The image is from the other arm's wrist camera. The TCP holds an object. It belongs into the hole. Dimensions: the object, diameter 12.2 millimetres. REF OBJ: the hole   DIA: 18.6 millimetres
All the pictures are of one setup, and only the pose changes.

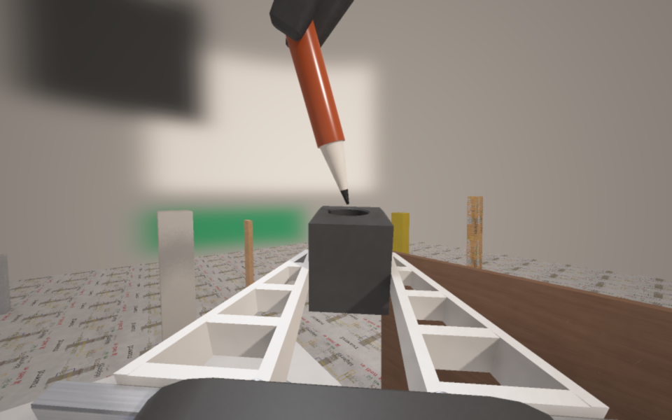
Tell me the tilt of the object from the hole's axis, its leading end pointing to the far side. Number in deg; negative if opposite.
-2
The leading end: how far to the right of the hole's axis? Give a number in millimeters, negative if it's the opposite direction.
-0.2
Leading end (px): (347, 204)
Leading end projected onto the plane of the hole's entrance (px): (347, 212)

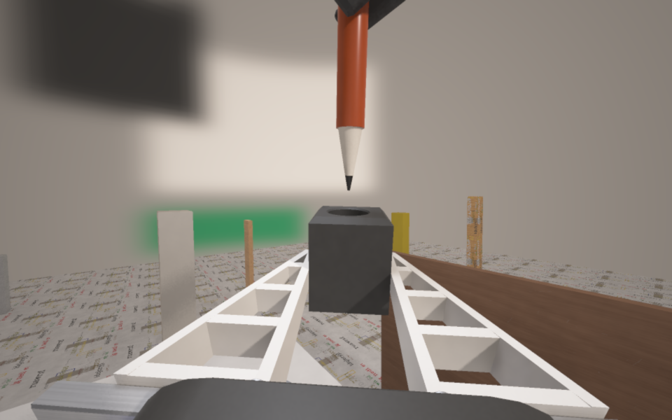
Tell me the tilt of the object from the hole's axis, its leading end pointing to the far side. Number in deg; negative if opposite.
0
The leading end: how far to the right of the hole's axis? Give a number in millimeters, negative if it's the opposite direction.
0.0
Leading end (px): (348, 190)
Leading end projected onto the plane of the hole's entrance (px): (348, 211)

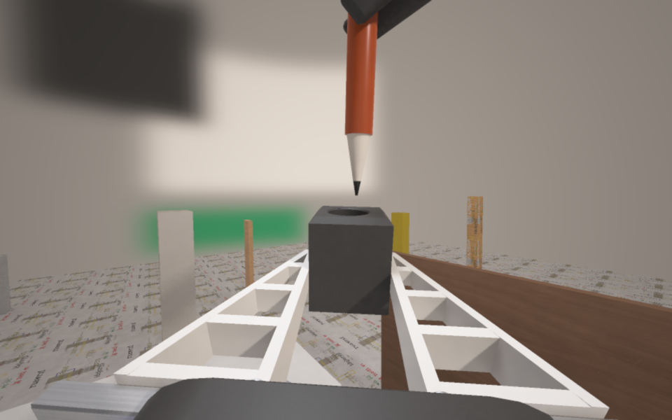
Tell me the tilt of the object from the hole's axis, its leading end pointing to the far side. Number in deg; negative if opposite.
0
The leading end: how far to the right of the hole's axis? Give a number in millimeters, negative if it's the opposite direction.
3.6
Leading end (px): (356, 195)
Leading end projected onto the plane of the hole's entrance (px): (356, 210)

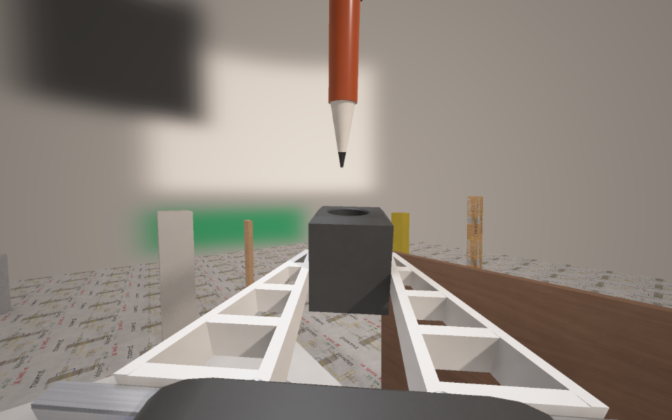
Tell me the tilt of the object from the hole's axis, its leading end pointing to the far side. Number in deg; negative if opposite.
2
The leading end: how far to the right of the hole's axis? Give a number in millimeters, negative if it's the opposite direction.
-3.3
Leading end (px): (341, 167)
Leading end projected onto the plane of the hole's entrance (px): (340, 211)

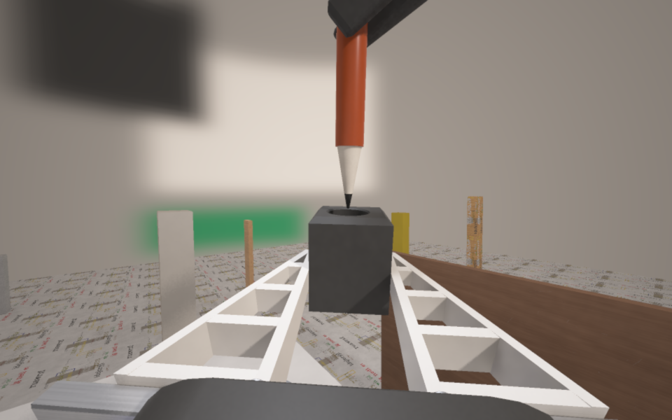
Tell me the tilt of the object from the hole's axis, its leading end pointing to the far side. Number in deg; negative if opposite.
0
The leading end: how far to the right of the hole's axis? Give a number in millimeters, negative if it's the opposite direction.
-0.1
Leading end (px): (348, 208)
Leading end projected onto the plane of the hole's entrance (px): (347, 212)

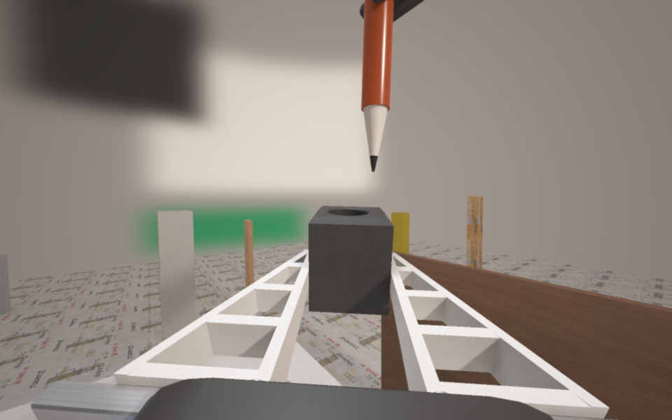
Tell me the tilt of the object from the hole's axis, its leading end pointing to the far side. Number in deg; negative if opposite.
-8
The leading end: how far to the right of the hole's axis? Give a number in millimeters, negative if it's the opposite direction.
10.5
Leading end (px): (373, 171)
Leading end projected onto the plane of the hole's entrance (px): (371, 212)

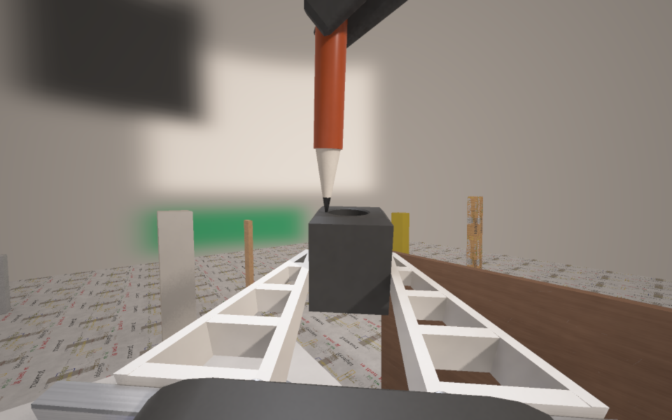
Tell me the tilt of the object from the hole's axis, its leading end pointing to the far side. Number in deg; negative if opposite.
0
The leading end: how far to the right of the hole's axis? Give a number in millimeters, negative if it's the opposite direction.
-9.7
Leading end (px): (326, 212)
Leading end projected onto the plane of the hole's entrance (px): (326, 213)

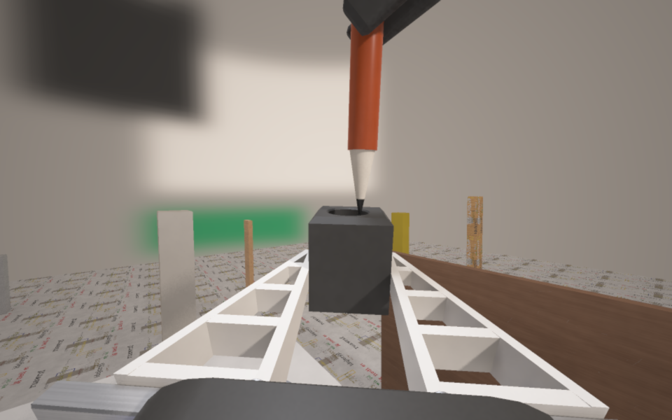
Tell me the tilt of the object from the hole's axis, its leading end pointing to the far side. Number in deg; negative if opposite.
0
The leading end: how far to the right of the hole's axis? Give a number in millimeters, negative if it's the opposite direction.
5.2
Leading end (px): (359, 213)
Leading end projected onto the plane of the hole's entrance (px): (359, 214)
